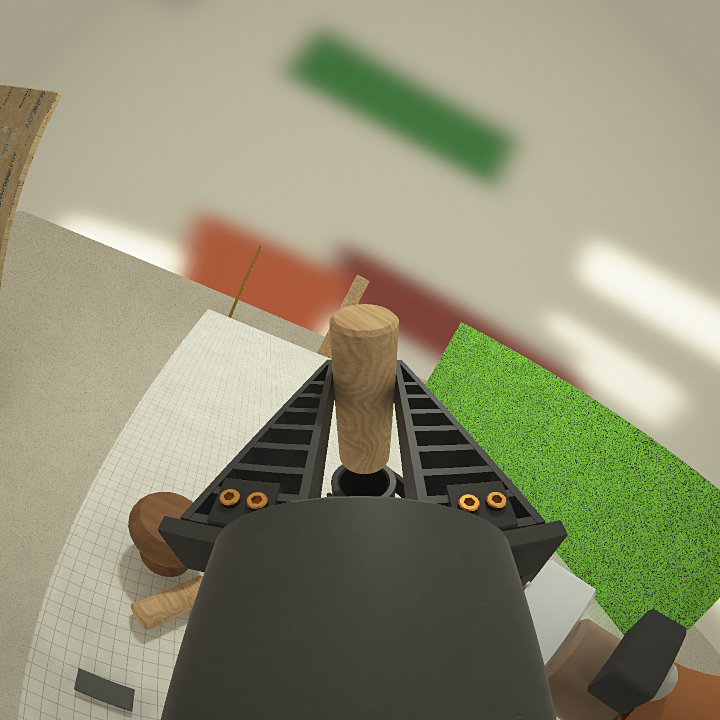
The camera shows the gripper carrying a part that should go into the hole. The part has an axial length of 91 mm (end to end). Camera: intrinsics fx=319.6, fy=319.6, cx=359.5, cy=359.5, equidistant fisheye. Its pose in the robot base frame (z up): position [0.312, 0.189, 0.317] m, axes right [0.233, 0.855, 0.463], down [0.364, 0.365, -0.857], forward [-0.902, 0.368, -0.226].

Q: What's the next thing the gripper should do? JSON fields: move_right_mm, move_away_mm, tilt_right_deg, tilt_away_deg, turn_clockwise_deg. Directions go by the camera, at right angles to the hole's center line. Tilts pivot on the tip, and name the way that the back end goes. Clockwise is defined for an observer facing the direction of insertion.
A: {"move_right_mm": -0.2, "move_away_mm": -3.4, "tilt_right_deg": 1, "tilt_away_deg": 7, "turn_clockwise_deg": 0}
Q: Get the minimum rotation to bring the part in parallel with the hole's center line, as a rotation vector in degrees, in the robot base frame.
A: [-2, -6, -3]
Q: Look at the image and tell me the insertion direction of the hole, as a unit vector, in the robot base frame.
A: [-0.07, 0.49, -0.87]
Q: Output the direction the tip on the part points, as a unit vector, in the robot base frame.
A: [-0.19, 0.52, -0.83]
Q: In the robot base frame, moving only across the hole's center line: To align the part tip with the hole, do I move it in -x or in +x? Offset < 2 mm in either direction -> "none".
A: +x
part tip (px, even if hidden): [364, 456]
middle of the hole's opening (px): [363, 480]
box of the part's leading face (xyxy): [342, 440, 386, 473]
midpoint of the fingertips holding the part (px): [364, 373]
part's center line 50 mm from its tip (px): [364, 391]
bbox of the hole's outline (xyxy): [339, 463, 388, 498]
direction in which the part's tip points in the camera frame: [0.01, 0.83, 0.55]
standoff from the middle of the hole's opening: 18.1 mm
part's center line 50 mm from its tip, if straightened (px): [365, 384]
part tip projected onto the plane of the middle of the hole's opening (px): [364, 476]
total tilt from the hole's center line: 7°
